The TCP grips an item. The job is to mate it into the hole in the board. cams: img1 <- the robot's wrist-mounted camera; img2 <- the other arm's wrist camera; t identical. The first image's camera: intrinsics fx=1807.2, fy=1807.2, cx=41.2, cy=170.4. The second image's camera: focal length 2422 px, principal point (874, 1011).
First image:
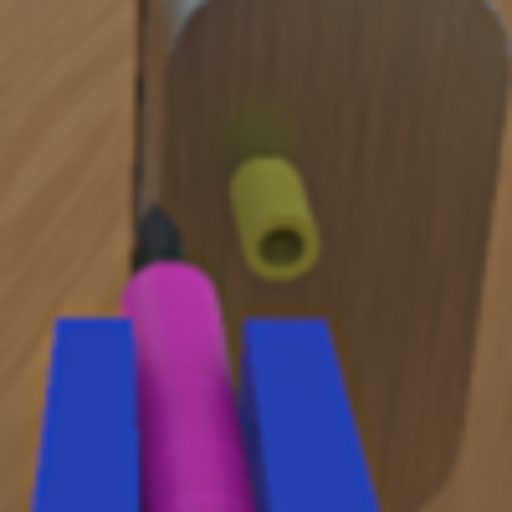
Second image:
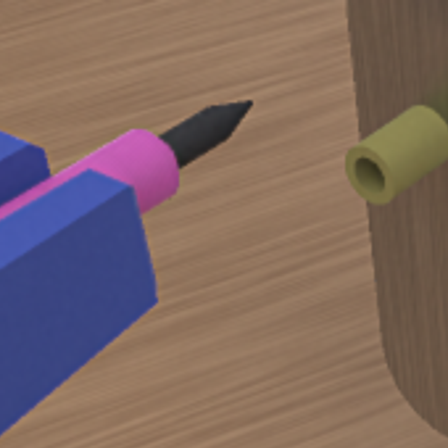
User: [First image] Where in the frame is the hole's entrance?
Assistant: (281, 247)
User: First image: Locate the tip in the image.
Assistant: (153, 205)
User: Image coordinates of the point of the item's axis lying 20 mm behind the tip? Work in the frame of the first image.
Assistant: (169, 315)
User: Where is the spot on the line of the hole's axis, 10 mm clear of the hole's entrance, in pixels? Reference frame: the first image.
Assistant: (295, 300)
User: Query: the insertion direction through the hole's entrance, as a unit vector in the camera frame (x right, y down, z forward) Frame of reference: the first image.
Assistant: [-0.02, -0.46, 0.89]
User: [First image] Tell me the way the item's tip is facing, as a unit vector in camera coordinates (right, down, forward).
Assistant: [-0.01, -0.45, 0.89]
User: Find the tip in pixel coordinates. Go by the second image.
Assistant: (250, 102)
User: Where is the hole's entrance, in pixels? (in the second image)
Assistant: (369, 175)
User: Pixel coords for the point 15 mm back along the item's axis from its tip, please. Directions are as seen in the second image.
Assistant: (169, 152)
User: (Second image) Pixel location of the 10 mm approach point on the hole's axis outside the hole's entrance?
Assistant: (319, 210)
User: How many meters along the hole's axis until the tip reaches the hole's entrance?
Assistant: 0.005 m
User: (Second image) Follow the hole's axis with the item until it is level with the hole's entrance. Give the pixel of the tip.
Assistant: (274, 87)
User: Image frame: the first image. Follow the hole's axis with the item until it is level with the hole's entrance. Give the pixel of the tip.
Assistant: (149, 182)
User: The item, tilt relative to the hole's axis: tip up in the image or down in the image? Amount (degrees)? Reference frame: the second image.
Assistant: 1° down
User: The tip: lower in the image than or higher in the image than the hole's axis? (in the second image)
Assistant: Higher
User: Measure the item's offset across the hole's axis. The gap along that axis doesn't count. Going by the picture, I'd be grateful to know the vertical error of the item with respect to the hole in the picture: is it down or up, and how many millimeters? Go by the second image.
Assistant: Up, 14 mm
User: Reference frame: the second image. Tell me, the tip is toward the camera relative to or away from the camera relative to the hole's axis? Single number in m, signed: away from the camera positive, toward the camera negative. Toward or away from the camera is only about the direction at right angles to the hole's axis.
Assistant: 0.006
